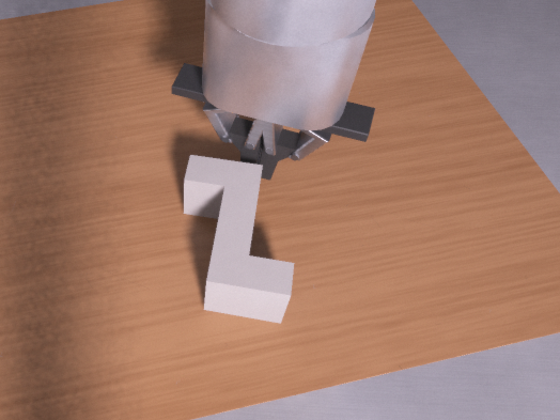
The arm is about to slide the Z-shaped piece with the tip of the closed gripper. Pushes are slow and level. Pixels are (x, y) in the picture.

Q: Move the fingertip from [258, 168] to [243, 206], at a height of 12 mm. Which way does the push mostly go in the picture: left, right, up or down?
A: down

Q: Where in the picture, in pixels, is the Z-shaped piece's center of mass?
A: [233, 236]

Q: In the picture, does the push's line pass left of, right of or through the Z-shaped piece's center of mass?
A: Through it

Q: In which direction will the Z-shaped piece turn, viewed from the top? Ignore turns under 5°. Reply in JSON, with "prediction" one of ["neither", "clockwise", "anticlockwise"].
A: {"prediction": "neither"}
